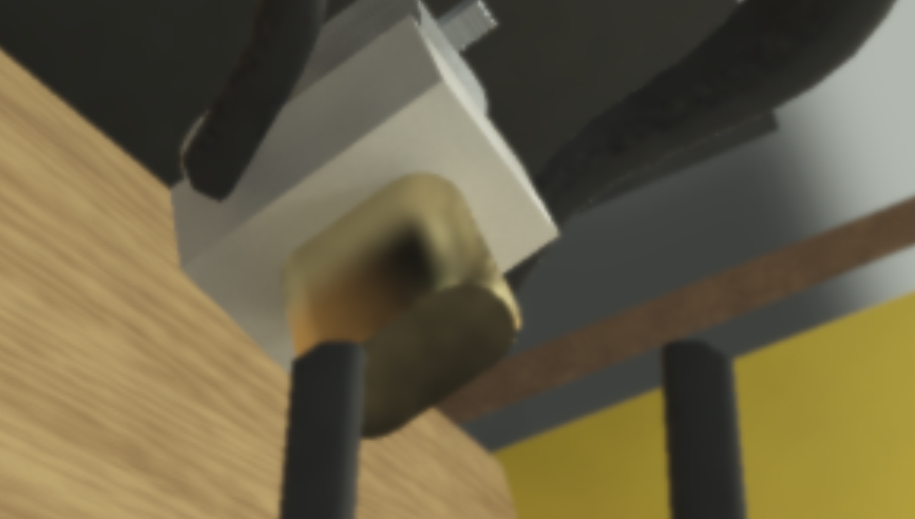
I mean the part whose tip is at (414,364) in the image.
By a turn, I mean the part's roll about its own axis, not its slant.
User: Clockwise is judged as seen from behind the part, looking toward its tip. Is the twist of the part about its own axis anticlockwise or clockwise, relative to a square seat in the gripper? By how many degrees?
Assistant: anticlockwise, 23 deg

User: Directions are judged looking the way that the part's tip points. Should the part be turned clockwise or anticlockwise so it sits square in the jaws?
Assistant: clockwise
